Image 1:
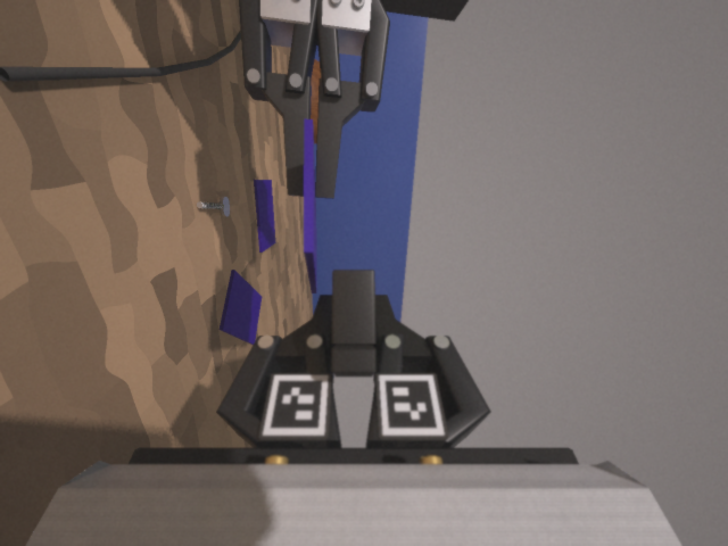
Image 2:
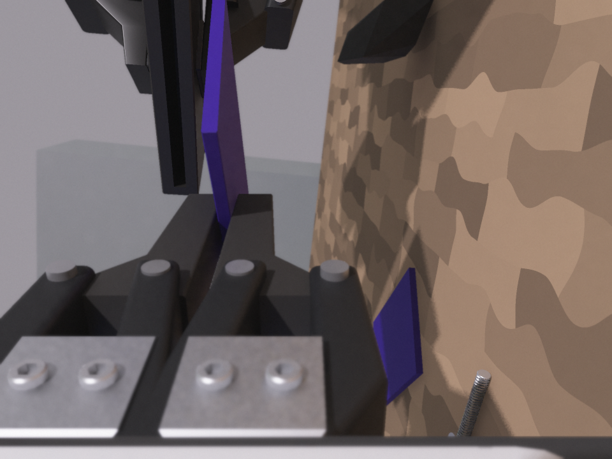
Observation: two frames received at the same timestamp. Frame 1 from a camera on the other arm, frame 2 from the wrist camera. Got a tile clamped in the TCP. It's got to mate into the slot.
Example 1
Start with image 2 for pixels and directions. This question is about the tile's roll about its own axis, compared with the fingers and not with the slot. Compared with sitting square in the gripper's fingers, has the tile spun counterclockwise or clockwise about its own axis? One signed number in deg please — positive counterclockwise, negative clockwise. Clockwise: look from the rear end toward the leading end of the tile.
0

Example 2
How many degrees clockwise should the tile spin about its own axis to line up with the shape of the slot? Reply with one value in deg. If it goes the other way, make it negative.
6

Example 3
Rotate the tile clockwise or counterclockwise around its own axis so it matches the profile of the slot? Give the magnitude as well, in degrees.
clockwise, 6°

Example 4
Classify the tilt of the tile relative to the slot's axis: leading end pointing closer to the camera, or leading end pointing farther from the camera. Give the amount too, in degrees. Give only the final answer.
closer, 4°

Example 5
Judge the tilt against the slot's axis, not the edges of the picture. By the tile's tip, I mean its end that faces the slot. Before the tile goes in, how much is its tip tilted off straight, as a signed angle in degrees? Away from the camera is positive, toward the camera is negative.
-4°

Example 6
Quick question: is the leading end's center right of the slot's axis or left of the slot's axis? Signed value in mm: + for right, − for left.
16

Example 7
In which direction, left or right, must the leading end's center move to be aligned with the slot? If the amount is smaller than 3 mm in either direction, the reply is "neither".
left

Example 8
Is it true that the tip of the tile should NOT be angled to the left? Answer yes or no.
yes
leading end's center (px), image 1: [312, 278]
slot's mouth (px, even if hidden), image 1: [353, 286]
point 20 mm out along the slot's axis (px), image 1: [353, 237]
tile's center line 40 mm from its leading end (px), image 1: [311, 188]
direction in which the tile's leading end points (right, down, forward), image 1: [0.04, 0.97, -0.24]
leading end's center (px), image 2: [233, 109]
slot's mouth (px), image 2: [173, 96]
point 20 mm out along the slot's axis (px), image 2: [162, 144]
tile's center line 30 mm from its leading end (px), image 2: [230, 192]
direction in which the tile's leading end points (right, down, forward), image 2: [-0.06, -0.79, 0.61]
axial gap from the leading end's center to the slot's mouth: 3 mm
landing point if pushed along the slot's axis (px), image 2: [234, 102]
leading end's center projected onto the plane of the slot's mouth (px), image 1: [311, 286]
